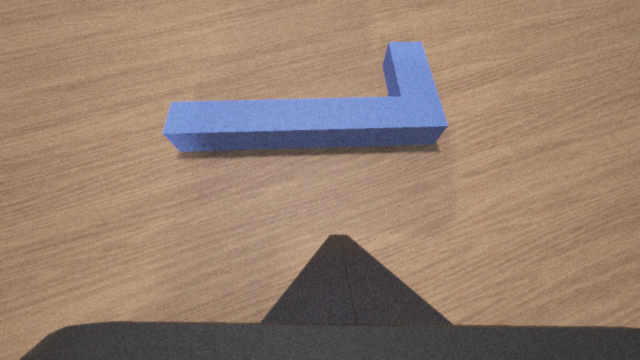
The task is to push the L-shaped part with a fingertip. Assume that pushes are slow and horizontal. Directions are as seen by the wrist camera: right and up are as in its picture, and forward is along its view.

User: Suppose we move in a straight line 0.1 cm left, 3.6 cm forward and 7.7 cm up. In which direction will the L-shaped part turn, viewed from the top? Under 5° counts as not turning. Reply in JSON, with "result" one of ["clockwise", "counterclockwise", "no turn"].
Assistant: {"result": "no turn"}

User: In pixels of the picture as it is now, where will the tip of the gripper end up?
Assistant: (333, 108)

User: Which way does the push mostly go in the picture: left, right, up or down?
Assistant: up
